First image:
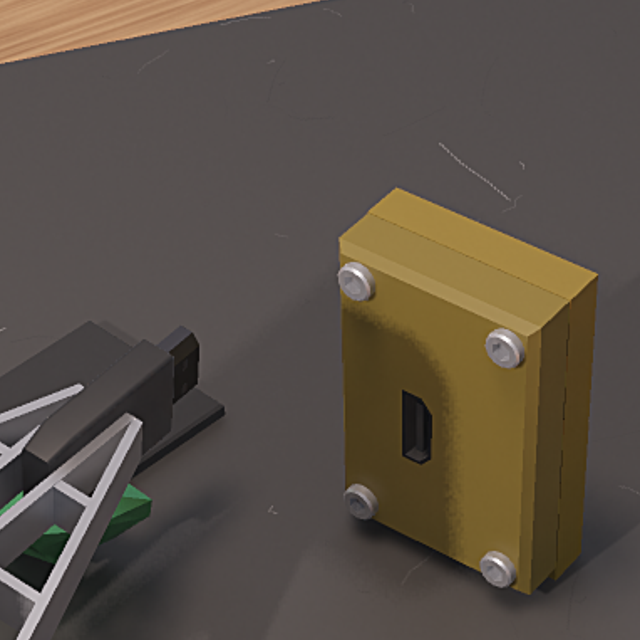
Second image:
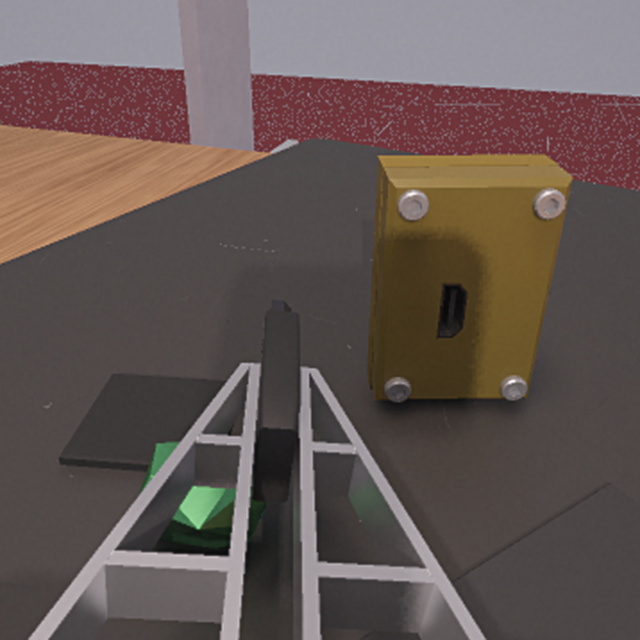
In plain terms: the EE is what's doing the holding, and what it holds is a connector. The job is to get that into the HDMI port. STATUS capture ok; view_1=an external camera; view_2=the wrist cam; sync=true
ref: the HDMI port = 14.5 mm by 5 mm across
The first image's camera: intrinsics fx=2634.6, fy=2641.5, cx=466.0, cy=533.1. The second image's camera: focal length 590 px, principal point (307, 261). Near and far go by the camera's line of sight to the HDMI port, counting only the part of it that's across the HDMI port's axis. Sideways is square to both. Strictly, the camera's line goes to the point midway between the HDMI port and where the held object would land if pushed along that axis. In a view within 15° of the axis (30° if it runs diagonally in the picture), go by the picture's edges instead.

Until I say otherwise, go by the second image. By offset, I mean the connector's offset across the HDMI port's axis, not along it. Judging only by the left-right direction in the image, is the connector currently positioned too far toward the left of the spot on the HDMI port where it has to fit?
Yes
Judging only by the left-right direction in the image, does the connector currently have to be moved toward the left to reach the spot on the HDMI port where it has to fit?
No
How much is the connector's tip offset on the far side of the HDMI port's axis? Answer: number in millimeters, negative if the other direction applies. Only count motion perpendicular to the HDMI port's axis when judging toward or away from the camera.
-12.9
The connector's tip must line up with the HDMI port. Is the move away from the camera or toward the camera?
away
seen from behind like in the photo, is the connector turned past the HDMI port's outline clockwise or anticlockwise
clockwise
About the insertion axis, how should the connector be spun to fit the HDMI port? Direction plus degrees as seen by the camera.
CCW 7°
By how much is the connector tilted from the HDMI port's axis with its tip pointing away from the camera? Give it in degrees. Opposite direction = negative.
0
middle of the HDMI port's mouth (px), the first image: (417, 430)
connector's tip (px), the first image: (189, 358)
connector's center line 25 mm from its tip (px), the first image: (100, 433)
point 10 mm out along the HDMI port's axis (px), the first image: (384, 461)
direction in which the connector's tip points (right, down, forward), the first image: [0.57, -0.57, 0.60]
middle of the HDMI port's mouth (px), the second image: (452, 311)
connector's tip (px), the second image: (279, 326)
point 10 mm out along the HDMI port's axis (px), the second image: (462, 333)
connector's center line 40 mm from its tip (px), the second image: (274, 456)
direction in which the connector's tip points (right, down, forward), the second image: [-0.02, -0.45, 0.89]
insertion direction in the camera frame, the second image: [-0.02, -0.45, 0.89]
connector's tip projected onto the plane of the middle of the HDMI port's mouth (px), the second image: (280, 301)
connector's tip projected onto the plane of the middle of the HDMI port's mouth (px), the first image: (227, 326)
